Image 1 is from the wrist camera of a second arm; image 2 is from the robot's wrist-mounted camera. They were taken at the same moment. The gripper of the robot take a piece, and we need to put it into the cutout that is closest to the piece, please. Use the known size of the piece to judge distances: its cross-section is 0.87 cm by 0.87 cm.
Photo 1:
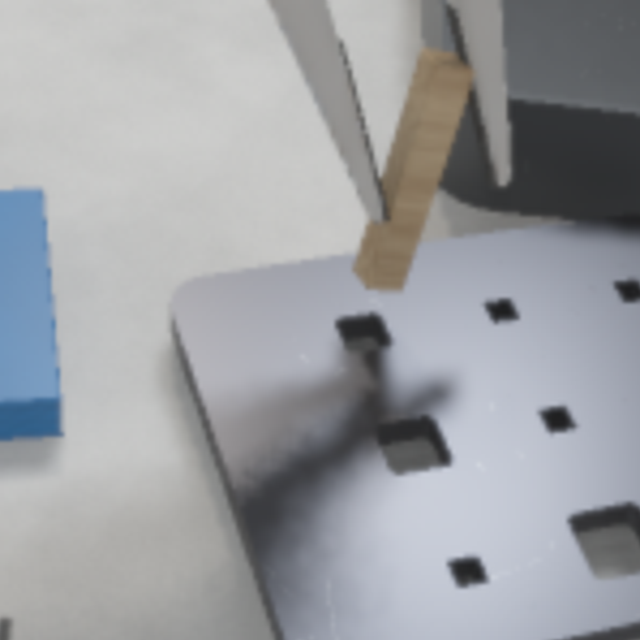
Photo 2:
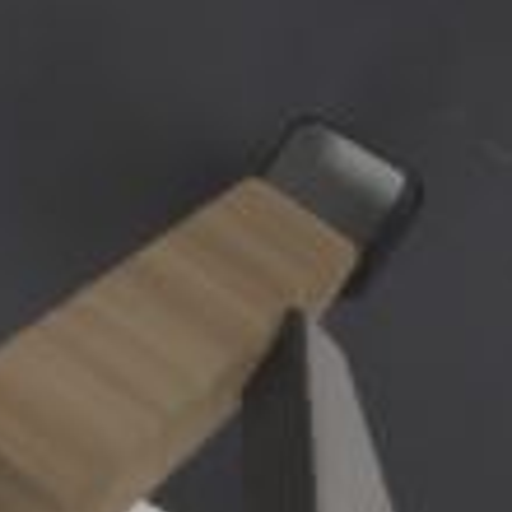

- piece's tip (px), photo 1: [377, 281]
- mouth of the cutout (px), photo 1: [364, 332]
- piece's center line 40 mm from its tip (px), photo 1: [435, 98]
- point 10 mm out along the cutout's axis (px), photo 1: [369, 297]
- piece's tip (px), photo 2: [272, 265]
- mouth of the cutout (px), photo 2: [327, 211]
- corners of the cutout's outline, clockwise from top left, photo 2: [304, 114], [424, 187], [350, 307], [230, 235]
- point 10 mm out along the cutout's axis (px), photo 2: [341, 238]
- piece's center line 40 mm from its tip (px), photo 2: [28, 462]
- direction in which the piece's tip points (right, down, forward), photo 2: [0.32, -0.12, 0.94]
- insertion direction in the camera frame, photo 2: [-0.04, -0.07, 1.00]
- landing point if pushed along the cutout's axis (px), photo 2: [261, 236]
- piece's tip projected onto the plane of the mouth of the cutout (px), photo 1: [371, 317]
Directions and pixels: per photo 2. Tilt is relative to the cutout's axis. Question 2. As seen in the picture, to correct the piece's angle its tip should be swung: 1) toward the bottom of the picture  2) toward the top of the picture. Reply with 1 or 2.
1
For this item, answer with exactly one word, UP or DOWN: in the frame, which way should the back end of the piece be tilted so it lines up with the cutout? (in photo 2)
UP
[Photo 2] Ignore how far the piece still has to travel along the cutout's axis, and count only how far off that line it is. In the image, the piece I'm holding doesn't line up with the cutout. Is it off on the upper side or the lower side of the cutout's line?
lower
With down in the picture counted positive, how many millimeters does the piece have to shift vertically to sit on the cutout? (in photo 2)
-1.6 mm
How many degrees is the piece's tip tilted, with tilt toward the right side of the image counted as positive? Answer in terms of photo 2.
21°
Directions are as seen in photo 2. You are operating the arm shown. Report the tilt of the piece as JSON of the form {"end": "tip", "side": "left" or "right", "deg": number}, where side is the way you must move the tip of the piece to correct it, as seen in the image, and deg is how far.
{"end": "tip", "side": "left", "deg": 21}
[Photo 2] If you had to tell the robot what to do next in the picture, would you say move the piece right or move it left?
I'd say move it right.
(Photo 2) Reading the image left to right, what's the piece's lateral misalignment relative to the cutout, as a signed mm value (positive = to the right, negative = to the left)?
-4.4 mm
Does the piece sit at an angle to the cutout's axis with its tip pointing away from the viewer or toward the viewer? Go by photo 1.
toward
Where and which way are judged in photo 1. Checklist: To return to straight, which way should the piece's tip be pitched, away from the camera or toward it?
The tip should be pitched 19° away from the camera.
